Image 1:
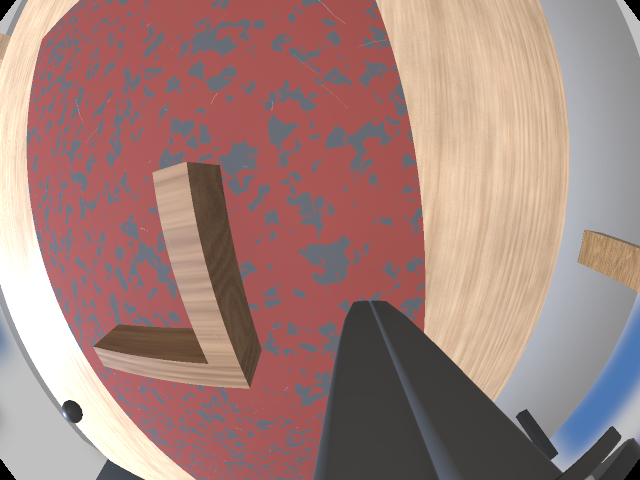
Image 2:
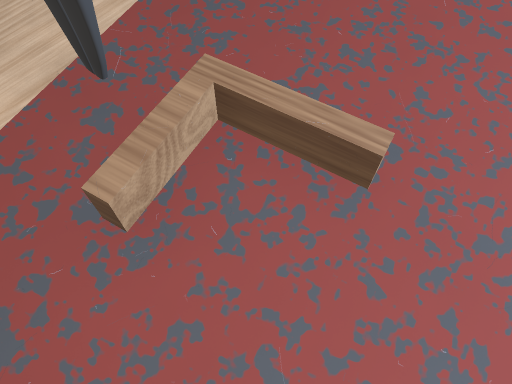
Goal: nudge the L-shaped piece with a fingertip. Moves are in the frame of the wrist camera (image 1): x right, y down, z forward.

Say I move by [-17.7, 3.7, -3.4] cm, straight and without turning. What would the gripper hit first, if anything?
The L-shaped piece

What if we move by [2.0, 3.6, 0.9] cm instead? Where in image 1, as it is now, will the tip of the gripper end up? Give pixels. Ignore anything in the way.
[398, 358]

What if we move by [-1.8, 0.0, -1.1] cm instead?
[332, 311]

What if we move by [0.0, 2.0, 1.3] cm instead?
[363, 333]

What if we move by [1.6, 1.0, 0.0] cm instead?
[399, 322]

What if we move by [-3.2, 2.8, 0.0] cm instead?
[302, 358]
